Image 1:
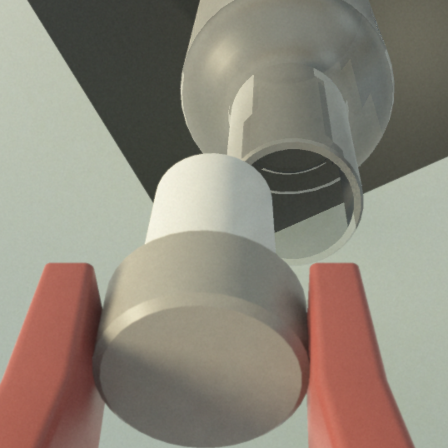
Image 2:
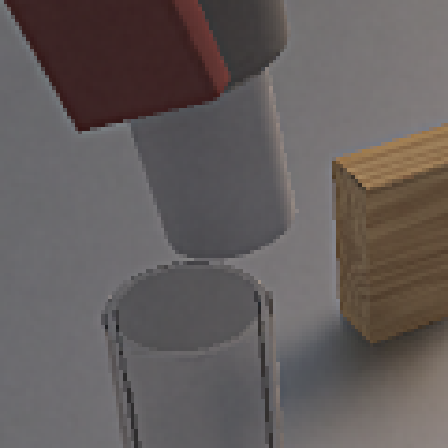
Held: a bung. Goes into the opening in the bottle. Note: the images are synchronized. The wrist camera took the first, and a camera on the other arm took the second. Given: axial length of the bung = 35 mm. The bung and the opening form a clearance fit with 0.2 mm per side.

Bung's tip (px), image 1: (213, 203)
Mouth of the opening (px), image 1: (293, 205)
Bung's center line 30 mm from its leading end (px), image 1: (203, 350)
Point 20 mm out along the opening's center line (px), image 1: (296, 274)
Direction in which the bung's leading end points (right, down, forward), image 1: [0.00, -0.64, 0.76]
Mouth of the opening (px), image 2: (187, 307)
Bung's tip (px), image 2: (231, 223)
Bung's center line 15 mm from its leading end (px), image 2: (203, 115)
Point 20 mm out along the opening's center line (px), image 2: (170, 164)
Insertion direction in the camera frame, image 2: [0.05, 0.74, 0.67]
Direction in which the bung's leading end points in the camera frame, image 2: [0.19, 0.75, 0.64]
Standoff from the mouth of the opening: 5.3 mm
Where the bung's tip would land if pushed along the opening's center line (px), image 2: (234, 258)
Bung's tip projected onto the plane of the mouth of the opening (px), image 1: (215, 187)
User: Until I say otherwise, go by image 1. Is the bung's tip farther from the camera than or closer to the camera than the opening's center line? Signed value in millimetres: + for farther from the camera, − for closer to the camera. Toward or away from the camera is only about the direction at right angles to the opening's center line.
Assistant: -2.5
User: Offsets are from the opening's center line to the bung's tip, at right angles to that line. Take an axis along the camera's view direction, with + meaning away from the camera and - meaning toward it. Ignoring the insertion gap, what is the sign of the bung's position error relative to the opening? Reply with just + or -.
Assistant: -
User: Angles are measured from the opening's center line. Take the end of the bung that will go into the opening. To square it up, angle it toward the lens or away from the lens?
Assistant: Away from the lens
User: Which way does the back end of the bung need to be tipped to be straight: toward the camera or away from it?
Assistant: The back end needs to be tipped toward the camera.
